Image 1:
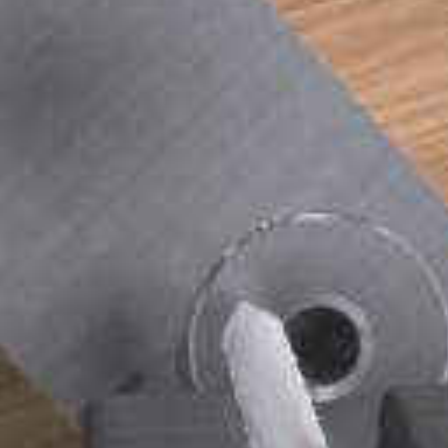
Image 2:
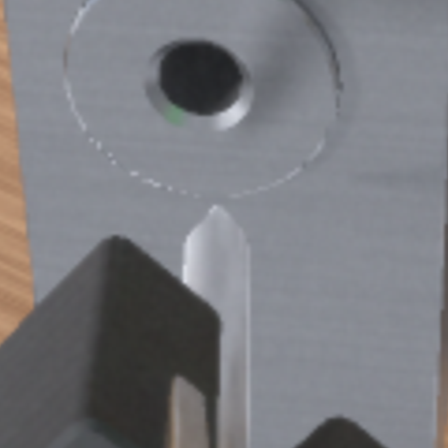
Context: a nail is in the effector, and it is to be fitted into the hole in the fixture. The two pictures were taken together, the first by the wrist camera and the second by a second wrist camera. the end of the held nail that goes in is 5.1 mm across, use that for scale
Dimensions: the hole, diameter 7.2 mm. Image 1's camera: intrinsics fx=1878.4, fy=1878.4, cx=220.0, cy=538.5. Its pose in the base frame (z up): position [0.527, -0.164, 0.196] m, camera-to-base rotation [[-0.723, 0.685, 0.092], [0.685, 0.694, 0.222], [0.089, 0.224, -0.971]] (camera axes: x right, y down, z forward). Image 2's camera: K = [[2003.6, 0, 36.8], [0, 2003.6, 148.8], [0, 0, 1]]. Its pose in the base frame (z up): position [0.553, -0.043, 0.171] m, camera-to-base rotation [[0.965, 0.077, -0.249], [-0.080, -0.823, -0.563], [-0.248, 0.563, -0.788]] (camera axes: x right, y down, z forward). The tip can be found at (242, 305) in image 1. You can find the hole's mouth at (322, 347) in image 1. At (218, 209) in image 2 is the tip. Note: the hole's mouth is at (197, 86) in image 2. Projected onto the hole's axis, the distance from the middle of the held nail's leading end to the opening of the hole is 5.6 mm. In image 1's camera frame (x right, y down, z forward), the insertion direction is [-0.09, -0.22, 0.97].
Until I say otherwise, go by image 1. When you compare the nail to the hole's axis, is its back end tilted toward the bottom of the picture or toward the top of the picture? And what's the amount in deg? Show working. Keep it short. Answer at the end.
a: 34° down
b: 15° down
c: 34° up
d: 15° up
Tip at (242, 305)
20 mm back along its center line: (274, 403)
If it were straight, that would be at (270, 334)
The difference has a component of 70.7 px toward the bottom of the picture
At about 13.65 px/mm, that's 70.7 / 13.65 = 5.2 mm
Its back end leans asin(5.2 / 20) = 15° that way, so its tip points toward the top of the picture
=> b

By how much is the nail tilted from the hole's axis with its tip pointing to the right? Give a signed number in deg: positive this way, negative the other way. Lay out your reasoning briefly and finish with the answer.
Tip at (242, 305)
20 mm back along its center line: (274, 403)
If it were straight, that would be at (270, 334)
The difference has a component of 5.4 px to the right
At about 13.64 px/mm, that's 5.4 / 13.64 = 0.4 mm
Its back end leans asin(0.4 / 20) = 1° that way, so its tip points to the left
=> -1

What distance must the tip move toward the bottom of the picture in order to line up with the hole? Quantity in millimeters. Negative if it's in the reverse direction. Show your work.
Tip at (242, 305), hole at (322, 347)
Gap along the axis ≈ 5.6 mm
Pushed straight in, it lands at (236, 299)
Its miss has a component of 49.7 px toward the top of the picture
Scale that way ≈ 11.63 px/mm
Offset = 49.7 / 11.63 = 4.3 mm
=> 4.3

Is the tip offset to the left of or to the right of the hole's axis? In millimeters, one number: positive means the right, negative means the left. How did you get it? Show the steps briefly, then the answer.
Tip at (242, 305), hole at (322, 347)
Gap along the axis ≈ 5.6 mm
Pushed straight in, it lands at (236, 299)
Its miss has a component of 86.3 px to the left
Scale that way ≈ 11.55 px/mm
Offset = 86.3 / 11.55 = 7.5 mm
=> -7.5
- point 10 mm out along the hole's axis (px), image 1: (339, 363)
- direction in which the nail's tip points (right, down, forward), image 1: [-0.11, -0.47, 0.88]
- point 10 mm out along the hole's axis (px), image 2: (174, 154)
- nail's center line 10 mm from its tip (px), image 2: (216, 263)
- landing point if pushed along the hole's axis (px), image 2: (230, 170)
